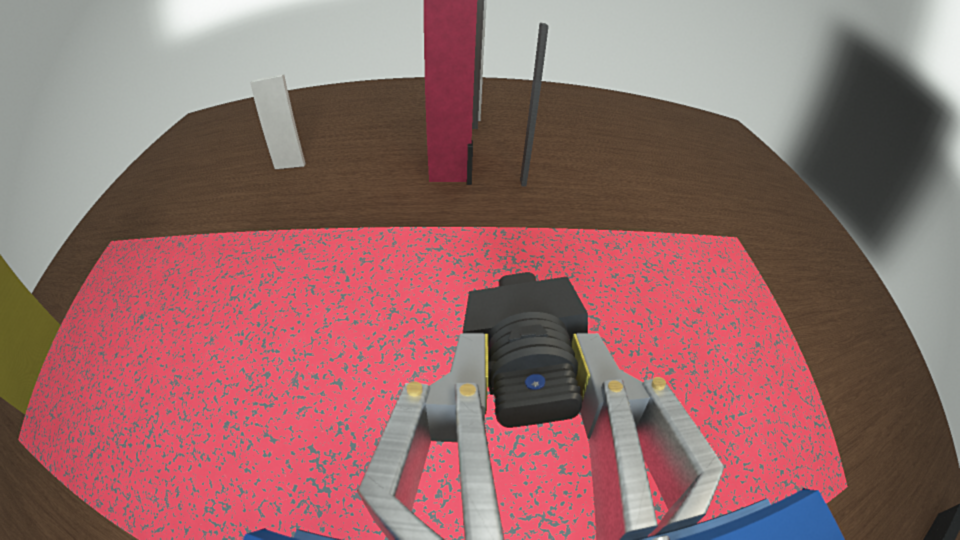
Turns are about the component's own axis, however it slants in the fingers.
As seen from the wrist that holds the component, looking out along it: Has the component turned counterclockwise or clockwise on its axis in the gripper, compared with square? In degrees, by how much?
11 degrees counterclockwise

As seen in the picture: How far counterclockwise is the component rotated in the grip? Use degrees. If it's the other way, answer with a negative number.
11

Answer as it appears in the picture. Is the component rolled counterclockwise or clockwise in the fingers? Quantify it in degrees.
11 degrees counterclockwise

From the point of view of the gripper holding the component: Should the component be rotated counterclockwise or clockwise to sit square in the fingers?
clockwise
